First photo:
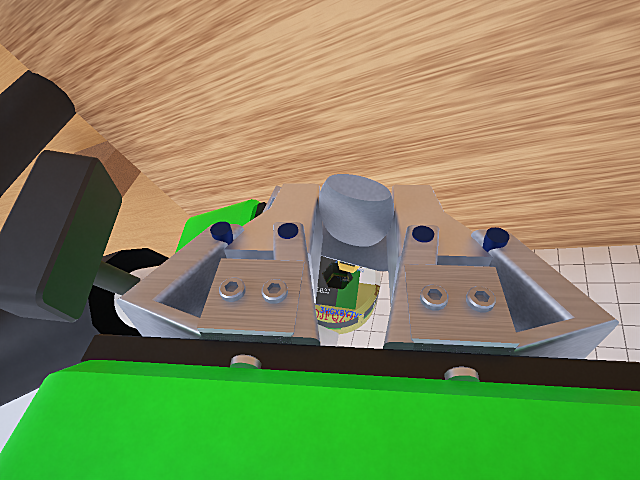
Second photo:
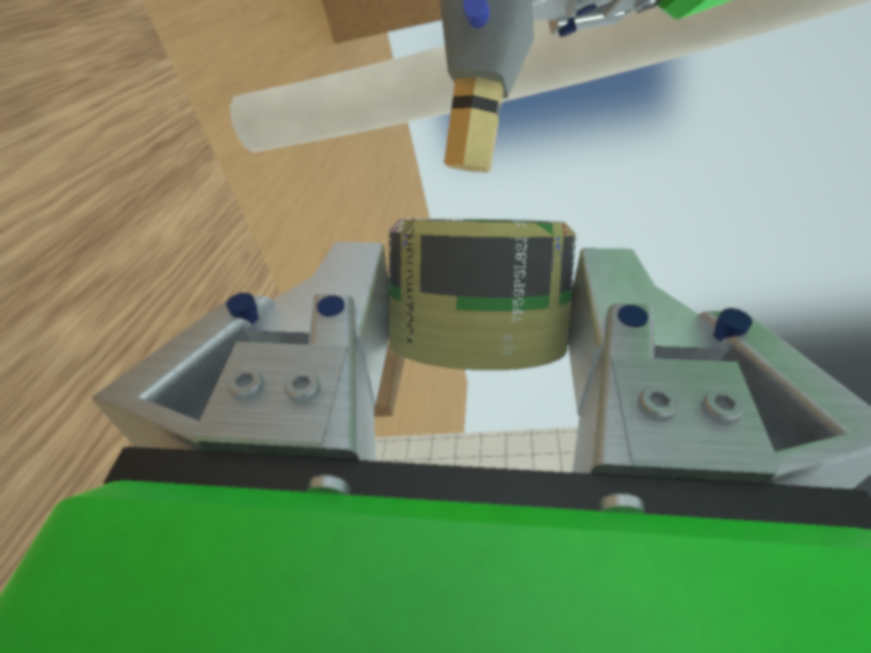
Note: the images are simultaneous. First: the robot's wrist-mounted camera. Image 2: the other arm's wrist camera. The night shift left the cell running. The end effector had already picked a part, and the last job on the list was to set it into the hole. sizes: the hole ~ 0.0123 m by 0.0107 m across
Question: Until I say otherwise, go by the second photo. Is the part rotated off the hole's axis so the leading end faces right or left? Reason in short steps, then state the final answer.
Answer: Leading end at [467, 168]
30 mm back along its center line: [490, 11]
If it were straight, that would be at [471, 7]
The difference has a component of 18.8 px right
At about 5.13 px/mm, that's 18.8 / 5.13 = 3.7 mm
Its rear end leans asin(3.7 / 30) = 7° that way, so its leading end points left
Answer: left

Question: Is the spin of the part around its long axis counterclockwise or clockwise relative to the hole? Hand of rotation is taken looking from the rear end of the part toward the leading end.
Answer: clockwise

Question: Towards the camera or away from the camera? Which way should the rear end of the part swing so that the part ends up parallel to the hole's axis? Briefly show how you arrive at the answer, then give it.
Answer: Leading end at [467, 168]
30 mm back along its center line: [490, 11]
If it were straight, that would be at [471, 7]
The difference has a component of 2.6 px away from the camera
At about 1.93 px/mm, that's 2.6 / 1.93 = 1.3 mm
Its rear end leans asin(1.3 / 30) = 2° that way, so its leading end points towards the camera
Answer: towards

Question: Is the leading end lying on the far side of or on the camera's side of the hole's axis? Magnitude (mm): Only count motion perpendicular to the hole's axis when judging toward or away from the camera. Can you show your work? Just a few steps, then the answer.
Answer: The second photo: leading end at [467, 168], hole at [480, 220]
The first photo: leading end at [349, 260], hole at [337, 275]
Let g be the gap along the axis, d the offset away from the second photo's camera, and s the offset to the right in the second photo
s ≈ -3.0 mm
In the second photo it looks 10.4 mm out along the axis: 1.0 g + 0.02 d = 10.4
In the first photo it looks 4.9 mm across the axis (right is positive): 0.98 d - 0.21 s = 4.9
Solving: g = 10.3 mm, d = 4.4 mm
Answer: far side, 4.4 mm
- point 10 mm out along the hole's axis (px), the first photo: [337, 266]
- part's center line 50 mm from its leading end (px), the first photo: [355, 210]
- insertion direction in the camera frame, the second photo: [-0.02, 0.97, 0.23]
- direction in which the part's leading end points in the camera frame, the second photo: [-0.14, 0.97, 0.19]
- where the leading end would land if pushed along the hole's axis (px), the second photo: [465, 219]
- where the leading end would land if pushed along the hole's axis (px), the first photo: [349, 269]
